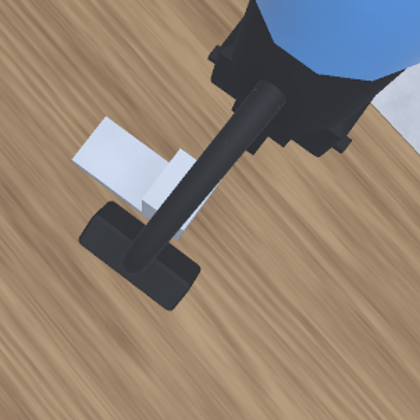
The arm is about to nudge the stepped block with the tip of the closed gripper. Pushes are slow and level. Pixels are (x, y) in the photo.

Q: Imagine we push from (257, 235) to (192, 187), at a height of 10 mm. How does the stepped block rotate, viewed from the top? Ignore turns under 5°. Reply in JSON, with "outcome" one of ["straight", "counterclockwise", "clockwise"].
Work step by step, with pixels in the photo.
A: In the photo, it goes mostly left.
The center of mass is at (161, 188). Projected to the push's height, it's at (160, 192).
The push's line passes above the center of mass.
Pushing left, above the center of mass, turns it counterclockwise.
Answer: {"outcome": "counterclockwise"}
